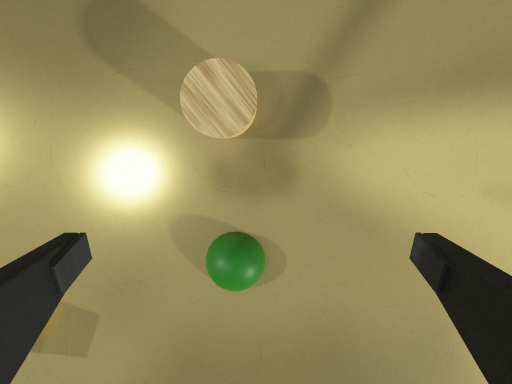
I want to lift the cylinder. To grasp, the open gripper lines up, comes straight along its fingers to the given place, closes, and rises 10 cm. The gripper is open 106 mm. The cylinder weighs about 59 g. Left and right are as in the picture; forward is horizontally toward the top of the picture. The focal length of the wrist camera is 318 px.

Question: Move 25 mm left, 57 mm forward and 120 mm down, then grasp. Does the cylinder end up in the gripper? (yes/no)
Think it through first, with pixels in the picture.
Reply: Open fingertips: (136, 107) and (293, 107)
Their height above the table: 50 mm
Way in: clear.
Between the pads: nothing. They close 4 mm short of it.
Answer: no

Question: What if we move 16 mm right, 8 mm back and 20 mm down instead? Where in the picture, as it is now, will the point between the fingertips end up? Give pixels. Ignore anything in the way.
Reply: (293, 248)

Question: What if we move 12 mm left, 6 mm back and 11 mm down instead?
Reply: (219, 252)

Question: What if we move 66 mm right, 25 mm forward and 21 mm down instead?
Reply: (423, 163)

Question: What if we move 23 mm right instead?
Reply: (322, 244)
